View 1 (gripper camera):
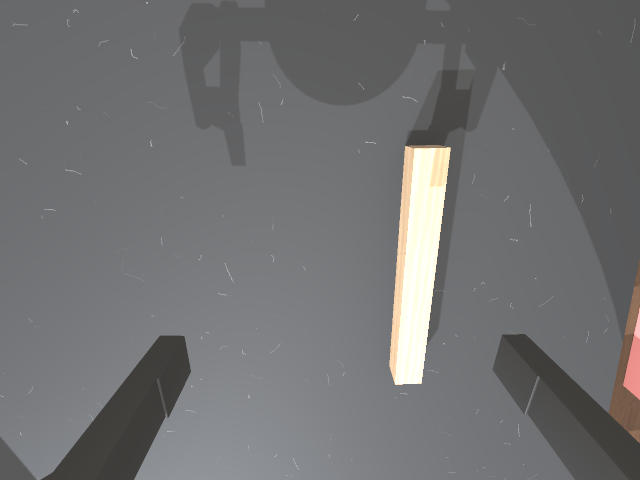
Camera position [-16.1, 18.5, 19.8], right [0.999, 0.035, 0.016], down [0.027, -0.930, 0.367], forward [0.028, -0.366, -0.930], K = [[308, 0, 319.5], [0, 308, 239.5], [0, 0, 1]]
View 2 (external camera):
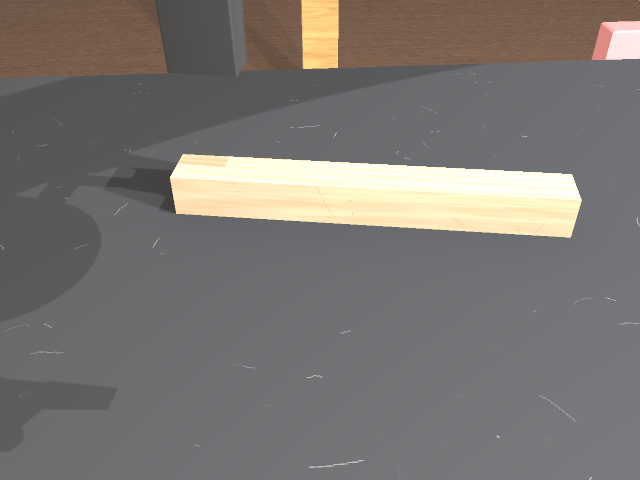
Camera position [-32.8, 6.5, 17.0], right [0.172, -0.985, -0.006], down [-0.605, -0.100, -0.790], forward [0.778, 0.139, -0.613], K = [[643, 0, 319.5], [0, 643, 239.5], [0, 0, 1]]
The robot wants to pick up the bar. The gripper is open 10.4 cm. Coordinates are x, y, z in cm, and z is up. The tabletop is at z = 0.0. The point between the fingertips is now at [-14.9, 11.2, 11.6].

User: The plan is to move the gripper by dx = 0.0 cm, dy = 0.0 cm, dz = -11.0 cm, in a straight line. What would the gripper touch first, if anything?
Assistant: The bar
